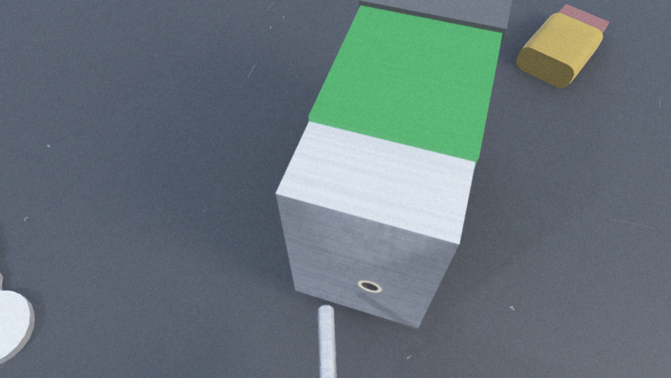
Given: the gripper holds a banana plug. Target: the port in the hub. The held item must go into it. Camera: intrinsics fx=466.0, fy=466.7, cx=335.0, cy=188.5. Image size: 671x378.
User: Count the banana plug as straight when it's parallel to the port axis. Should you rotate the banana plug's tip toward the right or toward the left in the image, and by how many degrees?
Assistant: Toward the right, 20.4°
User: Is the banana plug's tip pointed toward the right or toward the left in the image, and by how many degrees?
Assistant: Toward the left, 20.4°
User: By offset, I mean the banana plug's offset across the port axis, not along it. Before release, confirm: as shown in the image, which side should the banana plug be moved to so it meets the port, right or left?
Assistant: Right
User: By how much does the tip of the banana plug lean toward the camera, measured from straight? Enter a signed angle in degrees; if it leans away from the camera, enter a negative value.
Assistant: -4.1°
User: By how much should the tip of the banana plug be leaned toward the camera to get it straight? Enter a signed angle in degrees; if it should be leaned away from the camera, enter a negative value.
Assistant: 4.1°
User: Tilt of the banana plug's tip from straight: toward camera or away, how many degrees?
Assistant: Away, 4.1°
